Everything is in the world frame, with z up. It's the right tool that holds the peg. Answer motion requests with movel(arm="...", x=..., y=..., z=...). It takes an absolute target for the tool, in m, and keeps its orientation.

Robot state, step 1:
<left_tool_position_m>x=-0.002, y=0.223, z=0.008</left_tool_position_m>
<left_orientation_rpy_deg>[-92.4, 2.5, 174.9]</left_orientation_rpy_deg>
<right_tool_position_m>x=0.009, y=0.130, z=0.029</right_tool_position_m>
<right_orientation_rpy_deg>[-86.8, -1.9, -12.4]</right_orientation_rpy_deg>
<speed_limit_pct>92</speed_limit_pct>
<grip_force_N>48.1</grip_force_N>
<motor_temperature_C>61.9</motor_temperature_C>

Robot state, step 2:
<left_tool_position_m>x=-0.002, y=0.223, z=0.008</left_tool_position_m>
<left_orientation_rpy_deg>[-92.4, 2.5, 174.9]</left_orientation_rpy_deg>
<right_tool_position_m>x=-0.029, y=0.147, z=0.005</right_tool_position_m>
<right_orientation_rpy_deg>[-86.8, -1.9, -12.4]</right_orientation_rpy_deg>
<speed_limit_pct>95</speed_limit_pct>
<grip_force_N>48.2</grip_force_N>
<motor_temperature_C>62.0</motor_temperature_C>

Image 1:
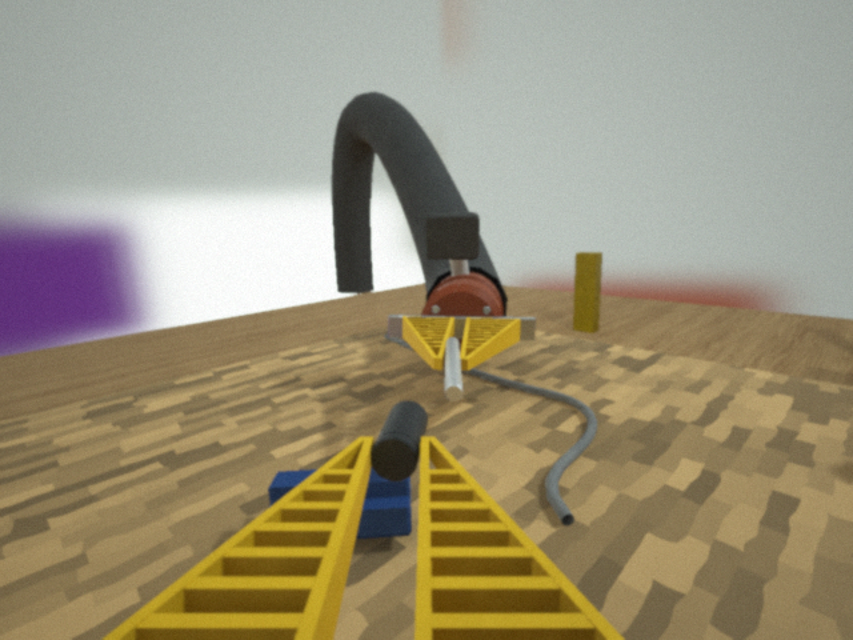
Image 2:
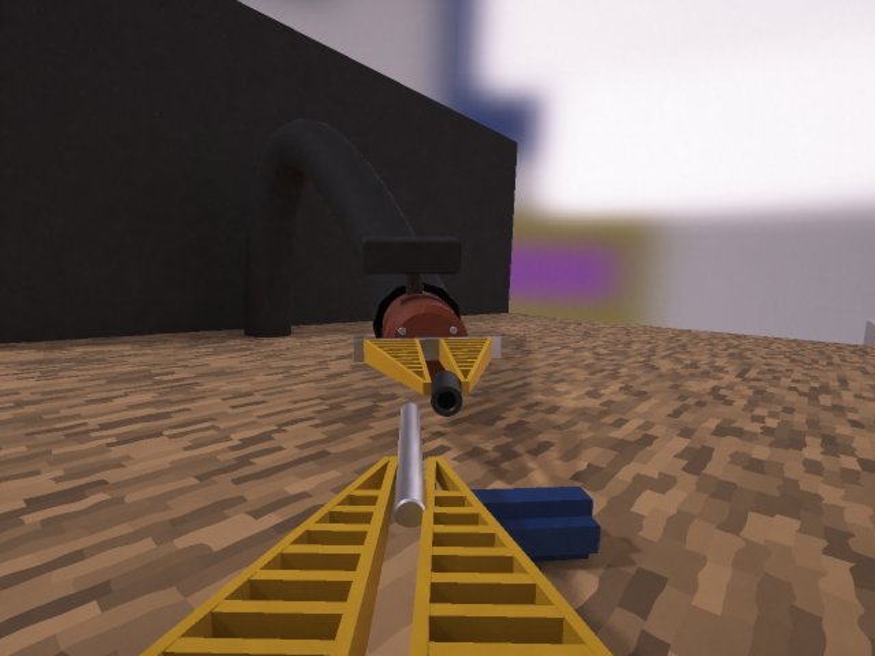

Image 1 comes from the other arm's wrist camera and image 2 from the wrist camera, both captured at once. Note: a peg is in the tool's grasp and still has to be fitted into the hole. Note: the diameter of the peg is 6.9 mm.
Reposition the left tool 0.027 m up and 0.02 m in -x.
movel(arm="left", x=-0.022, y=0.223, z=0.035)
